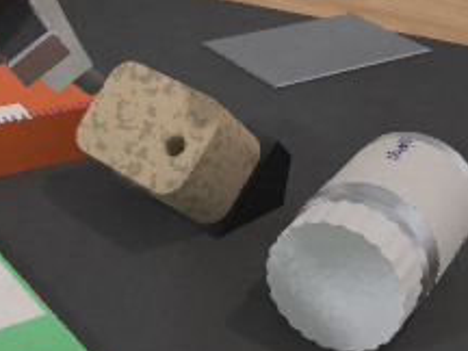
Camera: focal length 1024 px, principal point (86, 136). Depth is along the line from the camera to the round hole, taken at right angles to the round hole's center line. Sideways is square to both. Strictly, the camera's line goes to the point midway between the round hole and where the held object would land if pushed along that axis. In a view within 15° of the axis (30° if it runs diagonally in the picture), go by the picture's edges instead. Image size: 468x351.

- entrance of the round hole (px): (174, 144)
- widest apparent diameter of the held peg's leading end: 24 px
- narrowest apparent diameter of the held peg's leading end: 19 px
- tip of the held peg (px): (93, 83)
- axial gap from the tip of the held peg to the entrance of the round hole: 0.043 m
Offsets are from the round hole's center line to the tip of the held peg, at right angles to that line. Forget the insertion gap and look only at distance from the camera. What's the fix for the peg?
Move it away from the camera.
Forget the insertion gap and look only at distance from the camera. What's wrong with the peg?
Too close to the camera.
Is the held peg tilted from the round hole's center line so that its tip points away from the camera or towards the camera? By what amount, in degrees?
Unclear from this view: probably between 14° towards and 18° away. A closer look or another angle would help.
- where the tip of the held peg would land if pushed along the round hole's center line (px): (176, 148)
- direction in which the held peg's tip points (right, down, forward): [0.48, 0.31, 0.82]
